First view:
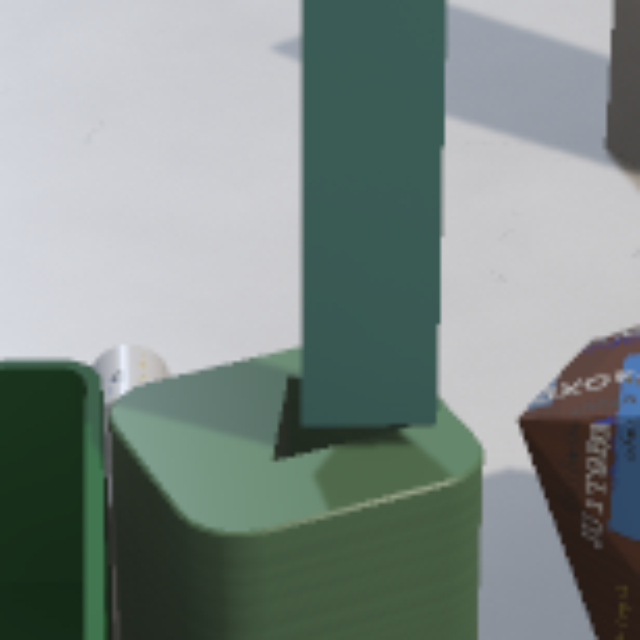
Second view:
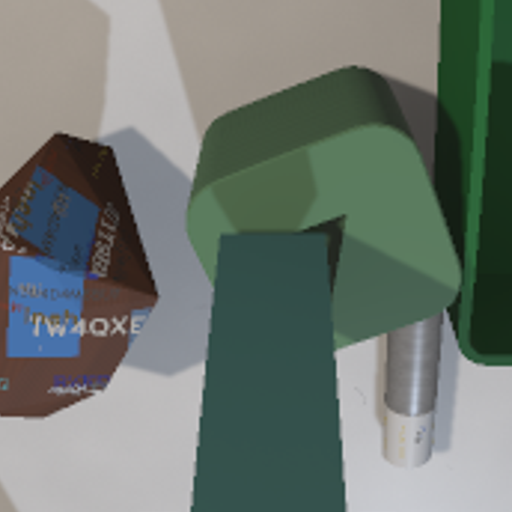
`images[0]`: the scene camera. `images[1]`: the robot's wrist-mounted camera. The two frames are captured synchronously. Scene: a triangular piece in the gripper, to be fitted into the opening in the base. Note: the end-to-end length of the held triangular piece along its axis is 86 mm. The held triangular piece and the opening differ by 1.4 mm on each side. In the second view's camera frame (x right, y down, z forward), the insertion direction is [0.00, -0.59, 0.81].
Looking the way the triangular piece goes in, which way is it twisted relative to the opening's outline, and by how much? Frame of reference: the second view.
Clockwise, 23°
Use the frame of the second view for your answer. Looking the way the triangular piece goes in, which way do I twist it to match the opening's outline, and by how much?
Counterclockwise, 23°
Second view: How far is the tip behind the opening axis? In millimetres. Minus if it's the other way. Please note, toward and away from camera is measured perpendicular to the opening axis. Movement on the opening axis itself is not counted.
-3.4
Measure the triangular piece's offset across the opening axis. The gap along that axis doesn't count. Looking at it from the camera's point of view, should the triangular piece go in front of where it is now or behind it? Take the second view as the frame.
behind
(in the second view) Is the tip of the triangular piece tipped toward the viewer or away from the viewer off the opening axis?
toward
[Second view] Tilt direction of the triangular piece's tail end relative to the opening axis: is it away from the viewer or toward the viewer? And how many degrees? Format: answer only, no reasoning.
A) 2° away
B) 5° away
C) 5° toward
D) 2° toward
B
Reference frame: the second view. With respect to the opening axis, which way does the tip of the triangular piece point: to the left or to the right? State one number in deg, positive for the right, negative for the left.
+1
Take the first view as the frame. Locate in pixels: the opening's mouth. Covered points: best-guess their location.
[327, 419]
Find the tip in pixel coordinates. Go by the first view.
[367, 410]
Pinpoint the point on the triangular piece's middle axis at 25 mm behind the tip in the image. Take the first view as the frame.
[369, 258]
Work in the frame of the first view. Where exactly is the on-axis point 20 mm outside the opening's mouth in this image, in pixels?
[327, 305]
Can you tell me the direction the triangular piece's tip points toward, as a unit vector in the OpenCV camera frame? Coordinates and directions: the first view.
[-0.04, 0.89, 0.46]
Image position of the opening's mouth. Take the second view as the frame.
[301, 265]
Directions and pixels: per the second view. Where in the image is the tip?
[272, 258]
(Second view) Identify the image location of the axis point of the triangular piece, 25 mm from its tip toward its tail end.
[271, 331]
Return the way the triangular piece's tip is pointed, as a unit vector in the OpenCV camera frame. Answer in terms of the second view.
[0.01, -0.66, 0.75]
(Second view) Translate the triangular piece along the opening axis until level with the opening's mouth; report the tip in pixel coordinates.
[272, 250]
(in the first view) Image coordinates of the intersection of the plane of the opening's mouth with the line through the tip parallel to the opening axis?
[367, 429]
